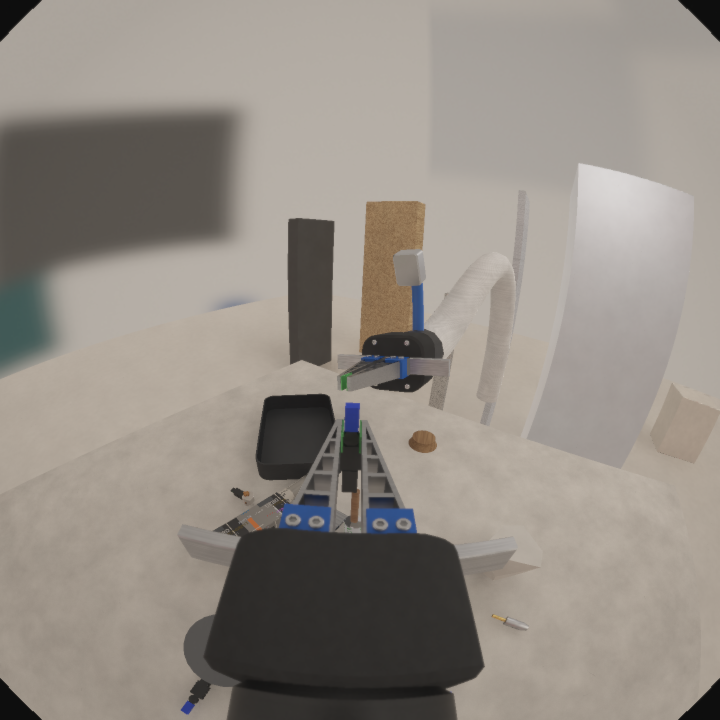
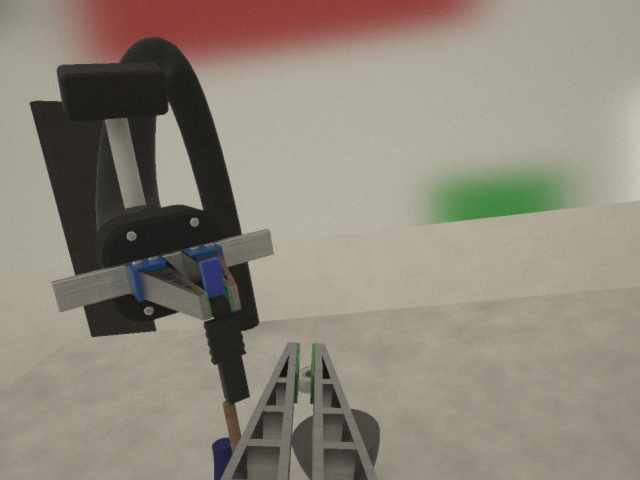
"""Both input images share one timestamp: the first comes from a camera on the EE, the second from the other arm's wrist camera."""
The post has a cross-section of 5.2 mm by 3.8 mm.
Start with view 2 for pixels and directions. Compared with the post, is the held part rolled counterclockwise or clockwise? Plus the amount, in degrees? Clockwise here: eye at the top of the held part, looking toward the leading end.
13° counterclockwise
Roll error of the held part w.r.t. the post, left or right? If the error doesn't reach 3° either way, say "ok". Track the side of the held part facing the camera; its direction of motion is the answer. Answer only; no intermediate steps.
right
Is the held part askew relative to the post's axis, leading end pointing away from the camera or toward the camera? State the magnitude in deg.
1° toward
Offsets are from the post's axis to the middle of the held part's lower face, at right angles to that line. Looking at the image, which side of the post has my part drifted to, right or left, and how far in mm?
Right, 4.1 mm
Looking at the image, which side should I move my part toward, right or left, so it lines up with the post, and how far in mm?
Left, 4.1 mm
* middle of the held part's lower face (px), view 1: (349, 488)
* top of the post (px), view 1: (355, 489)
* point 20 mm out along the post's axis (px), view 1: (357, 466)
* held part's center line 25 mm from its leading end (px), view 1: (350, 459)
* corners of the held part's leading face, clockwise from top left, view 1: (342, 483), (357, 483), (356, 493), (341, 492)
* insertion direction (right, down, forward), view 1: [-0.05, 0.92, 0.39]
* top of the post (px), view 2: (228, 400)
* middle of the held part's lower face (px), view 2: (237, 397)
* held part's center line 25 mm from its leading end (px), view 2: (226, 344)
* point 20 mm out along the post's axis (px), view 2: (219, 358)
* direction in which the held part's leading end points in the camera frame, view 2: [0.15, 0.97, 0.20]
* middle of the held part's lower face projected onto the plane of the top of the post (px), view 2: (237, 398)
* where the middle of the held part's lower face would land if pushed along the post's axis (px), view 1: (349, 488)
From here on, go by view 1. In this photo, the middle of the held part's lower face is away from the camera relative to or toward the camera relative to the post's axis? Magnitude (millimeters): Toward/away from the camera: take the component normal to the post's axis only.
0.9 mm away
